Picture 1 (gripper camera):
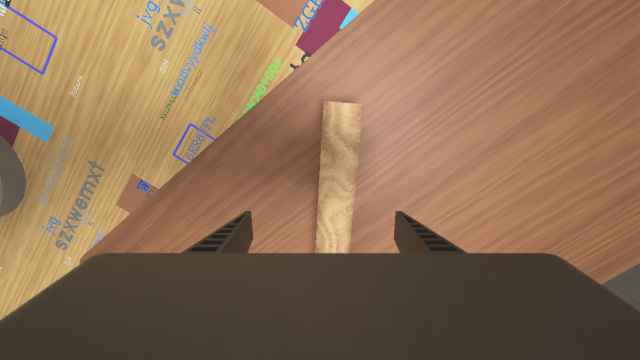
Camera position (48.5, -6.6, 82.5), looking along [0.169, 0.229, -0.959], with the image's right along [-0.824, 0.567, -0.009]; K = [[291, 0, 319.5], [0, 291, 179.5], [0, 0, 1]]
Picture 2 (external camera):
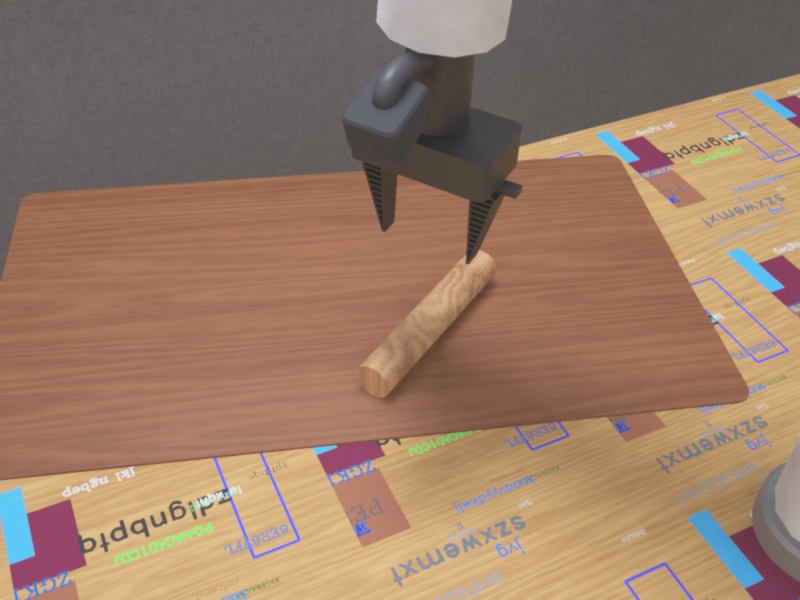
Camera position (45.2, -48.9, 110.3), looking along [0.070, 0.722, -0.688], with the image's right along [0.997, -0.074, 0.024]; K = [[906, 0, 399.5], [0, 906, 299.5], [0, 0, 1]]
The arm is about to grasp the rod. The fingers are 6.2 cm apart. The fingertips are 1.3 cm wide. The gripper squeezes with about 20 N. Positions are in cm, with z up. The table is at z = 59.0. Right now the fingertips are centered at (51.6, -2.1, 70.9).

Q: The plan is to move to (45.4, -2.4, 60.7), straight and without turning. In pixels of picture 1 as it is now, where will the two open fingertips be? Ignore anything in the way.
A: (348, 117) and (433, 117)

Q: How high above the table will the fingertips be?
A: 1.7 cm

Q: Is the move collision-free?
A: No.

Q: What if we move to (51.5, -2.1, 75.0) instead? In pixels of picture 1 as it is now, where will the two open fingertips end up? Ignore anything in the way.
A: (222, 283) and (429, 283)

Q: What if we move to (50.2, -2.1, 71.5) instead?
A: (275, 213) and (427, 213)

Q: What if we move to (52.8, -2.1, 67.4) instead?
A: (249, 209) and (361, 208)

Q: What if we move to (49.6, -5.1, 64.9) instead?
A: (269, 125) and (373, 124)

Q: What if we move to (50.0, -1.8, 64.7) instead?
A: (296, 172) and (394, 172)

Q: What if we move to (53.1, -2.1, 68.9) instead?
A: (237, 224) and (358, 224)

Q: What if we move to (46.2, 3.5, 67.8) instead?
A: (404, 227) and (518, 227)

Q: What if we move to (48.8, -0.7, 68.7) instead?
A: (322, 197) and (446, 197)
